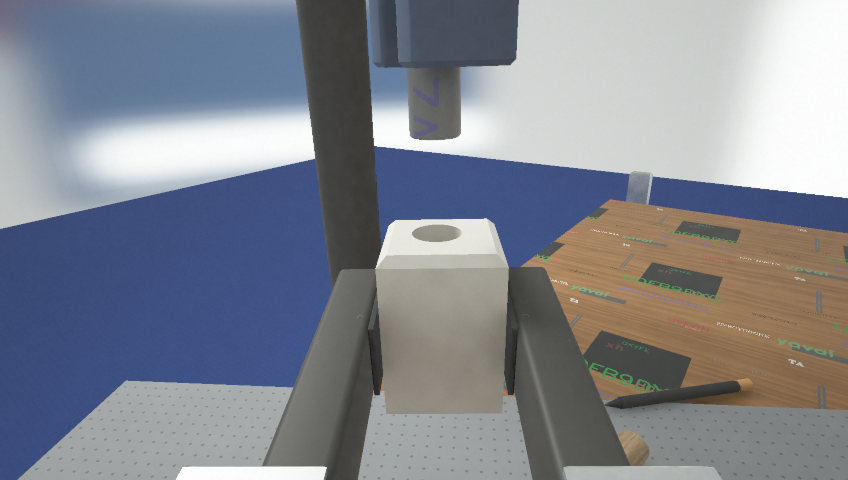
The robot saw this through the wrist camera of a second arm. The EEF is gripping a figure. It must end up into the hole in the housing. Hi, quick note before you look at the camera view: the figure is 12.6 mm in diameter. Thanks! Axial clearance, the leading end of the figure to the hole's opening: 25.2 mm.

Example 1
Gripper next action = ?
It's lined up and straight, so push it straight in.
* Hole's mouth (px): (436, 232)
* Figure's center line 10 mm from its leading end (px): (434, 93)
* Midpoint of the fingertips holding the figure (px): (437, 66)
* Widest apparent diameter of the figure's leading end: 47 px
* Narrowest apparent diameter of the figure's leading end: 7 px
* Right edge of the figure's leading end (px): (458, 136)
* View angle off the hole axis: 69.5°
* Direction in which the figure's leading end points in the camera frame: [0.02, 0.93, 0.37]
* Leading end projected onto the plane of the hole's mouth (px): (436, 232)
